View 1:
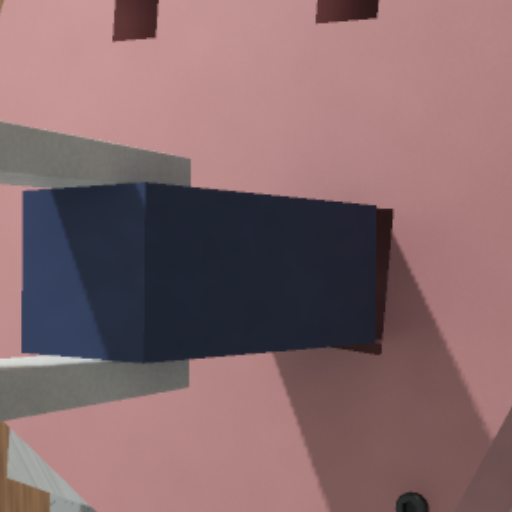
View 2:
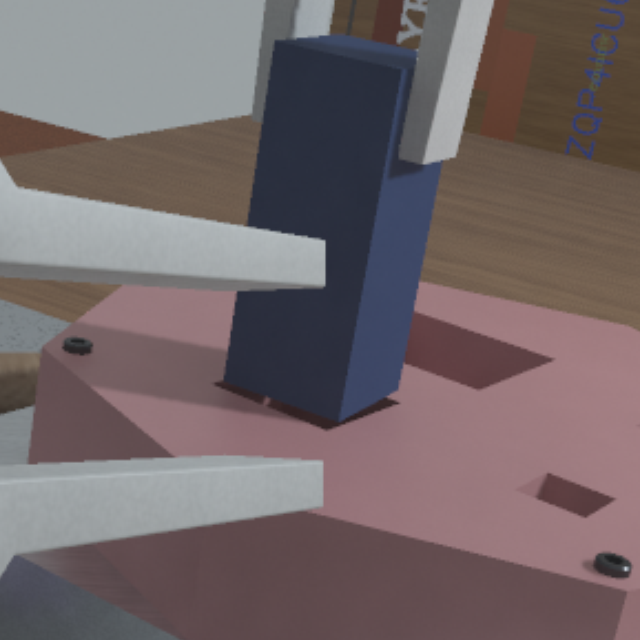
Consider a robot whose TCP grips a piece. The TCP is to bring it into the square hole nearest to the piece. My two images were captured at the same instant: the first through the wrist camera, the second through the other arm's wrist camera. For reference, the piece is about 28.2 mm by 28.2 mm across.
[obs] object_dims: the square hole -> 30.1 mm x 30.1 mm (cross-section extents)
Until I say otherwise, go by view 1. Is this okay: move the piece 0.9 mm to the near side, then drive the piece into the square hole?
Not yet. Turn the piece 4.8° clockwise, as seen from its tail end. Then make that move, and slide it straight in.
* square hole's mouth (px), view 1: (324, 275)
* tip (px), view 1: (316, 273)
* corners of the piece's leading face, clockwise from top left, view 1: (262, 210), (376, 205), (375, 343), (261, 336)
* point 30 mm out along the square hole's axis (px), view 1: (238, 275)
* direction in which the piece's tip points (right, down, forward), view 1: [0.69, 0.00, 0.73]
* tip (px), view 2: (312, 385)
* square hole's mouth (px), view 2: (306, 393)
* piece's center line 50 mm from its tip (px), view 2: (350, 159)
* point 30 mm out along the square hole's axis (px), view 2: (331, 260)
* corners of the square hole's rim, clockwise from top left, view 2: (210, 383), (288, 360), (401, 402), (327, 430)
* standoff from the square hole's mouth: 1.7 mm
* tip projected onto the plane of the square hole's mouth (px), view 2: (310, 393)
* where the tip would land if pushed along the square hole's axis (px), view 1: (320, 273)

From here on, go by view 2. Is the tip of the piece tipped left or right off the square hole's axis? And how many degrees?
right, 0.7°
